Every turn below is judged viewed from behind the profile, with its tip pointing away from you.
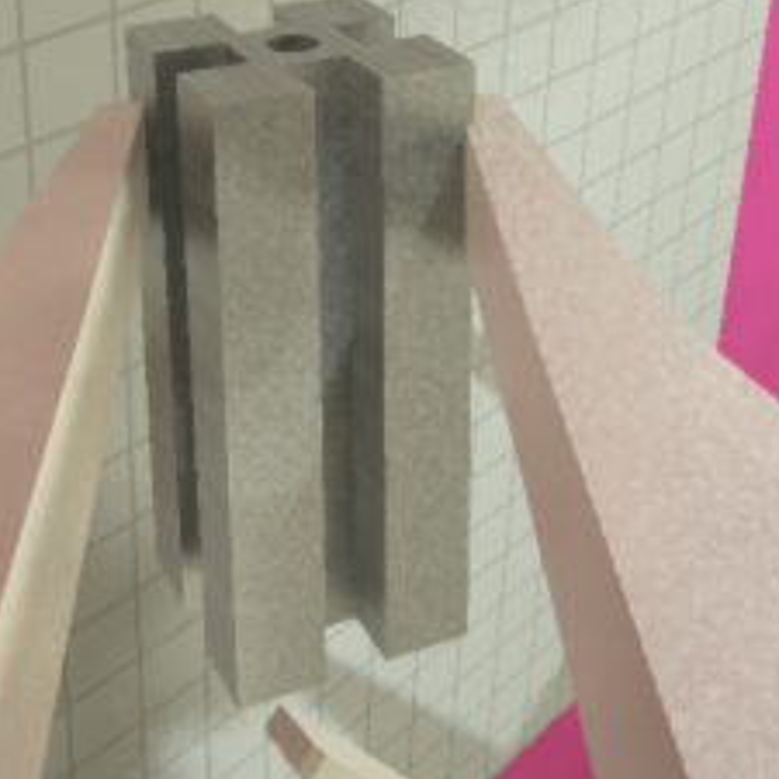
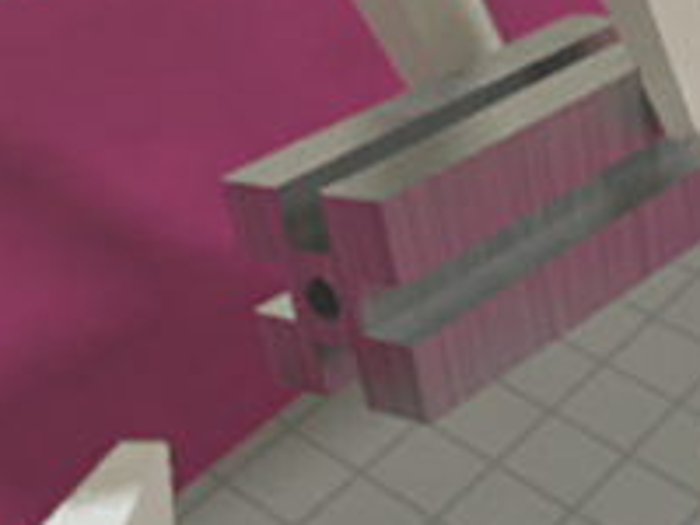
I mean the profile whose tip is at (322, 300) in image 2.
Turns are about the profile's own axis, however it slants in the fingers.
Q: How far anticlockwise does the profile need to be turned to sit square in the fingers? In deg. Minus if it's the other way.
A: -23
